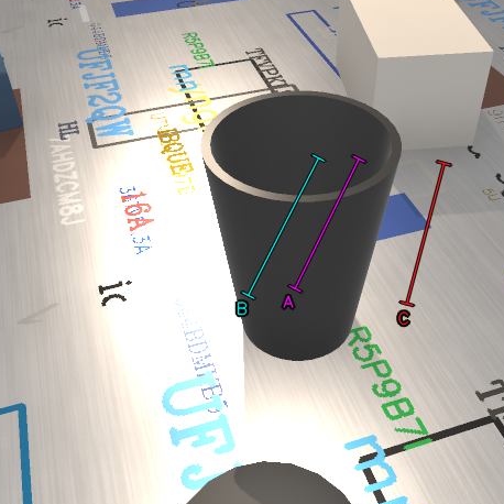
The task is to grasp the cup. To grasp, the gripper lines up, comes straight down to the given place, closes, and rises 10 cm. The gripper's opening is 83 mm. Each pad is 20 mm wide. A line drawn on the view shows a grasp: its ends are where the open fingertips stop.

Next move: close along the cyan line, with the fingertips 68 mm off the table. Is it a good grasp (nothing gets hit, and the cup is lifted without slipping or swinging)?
No.
